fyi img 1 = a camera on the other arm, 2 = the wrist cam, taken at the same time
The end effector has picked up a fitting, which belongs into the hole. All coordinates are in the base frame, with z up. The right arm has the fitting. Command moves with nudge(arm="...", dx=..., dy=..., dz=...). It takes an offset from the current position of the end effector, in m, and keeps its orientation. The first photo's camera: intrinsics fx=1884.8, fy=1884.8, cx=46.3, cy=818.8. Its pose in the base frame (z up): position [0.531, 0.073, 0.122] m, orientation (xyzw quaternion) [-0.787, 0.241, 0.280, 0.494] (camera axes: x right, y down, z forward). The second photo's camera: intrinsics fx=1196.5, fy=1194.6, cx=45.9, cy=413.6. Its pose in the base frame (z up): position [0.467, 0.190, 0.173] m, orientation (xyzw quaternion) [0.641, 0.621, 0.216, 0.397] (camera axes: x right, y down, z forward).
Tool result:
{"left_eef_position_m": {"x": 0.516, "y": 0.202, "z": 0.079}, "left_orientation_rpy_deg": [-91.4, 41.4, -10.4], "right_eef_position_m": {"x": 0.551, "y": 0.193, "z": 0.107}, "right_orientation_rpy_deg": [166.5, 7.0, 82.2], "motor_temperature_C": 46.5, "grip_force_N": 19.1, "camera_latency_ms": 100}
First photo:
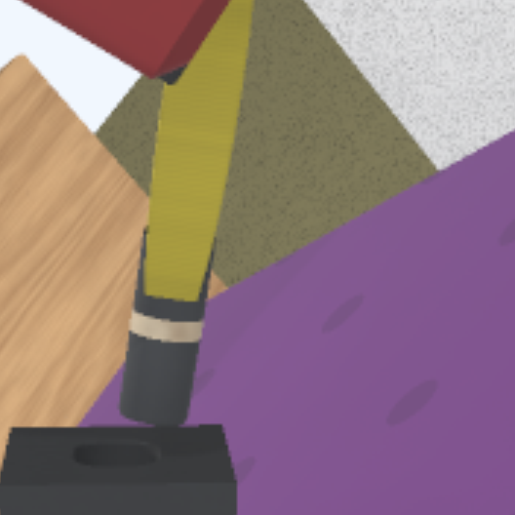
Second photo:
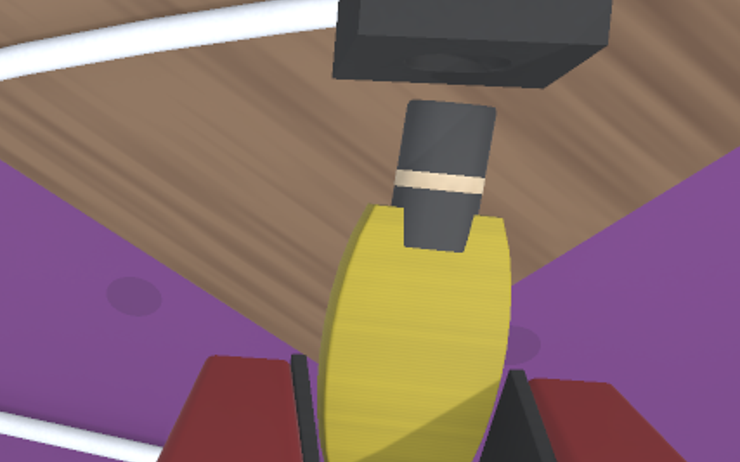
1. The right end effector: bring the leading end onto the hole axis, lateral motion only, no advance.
nudge(arm="right", dx=-0.002, dy=0.000, dz=0.002)
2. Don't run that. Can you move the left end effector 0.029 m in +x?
nudge(arm="left", dx=0.029, dy=0.000, dz=0.000)
